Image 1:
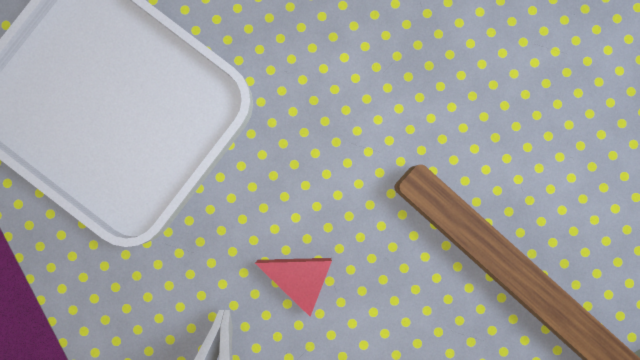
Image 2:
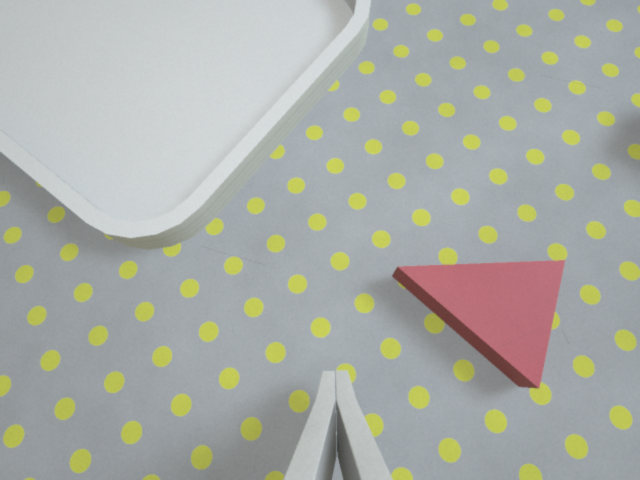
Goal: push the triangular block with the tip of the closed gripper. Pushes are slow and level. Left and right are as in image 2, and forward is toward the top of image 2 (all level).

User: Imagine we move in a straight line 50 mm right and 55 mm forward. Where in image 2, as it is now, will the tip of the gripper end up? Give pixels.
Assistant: (463, 245)

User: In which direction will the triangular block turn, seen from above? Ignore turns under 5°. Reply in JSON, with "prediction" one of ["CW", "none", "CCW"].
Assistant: {"prediction": "CW"}

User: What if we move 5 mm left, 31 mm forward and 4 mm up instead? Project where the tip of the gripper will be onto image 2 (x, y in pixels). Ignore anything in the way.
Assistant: (322, 306)
